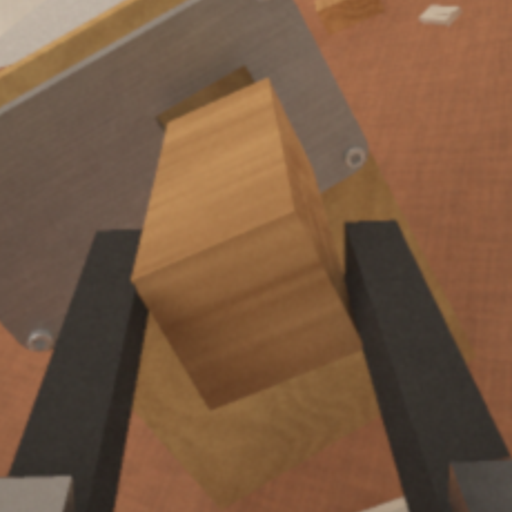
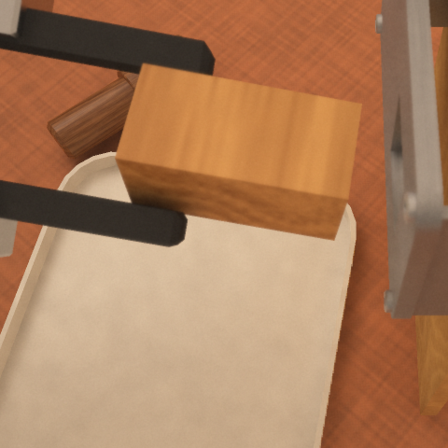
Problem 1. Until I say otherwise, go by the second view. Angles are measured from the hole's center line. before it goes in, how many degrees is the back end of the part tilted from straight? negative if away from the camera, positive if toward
+2°
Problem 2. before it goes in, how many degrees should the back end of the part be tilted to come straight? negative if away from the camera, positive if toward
-2°
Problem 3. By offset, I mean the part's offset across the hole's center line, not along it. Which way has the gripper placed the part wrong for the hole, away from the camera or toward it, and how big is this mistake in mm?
Toward the camera, 2.5 mm.
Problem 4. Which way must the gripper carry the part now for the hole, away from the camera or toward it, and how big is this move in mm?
Away from the camera, 2.5 mm.
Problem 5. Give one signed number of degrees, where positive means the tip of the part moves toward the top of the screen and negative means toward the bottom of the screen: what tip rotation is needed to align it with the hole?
10
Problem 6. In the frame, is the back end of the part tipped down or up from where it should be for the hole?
up
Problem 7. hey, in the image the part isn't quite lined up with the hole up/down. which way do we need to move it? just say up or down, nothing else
up
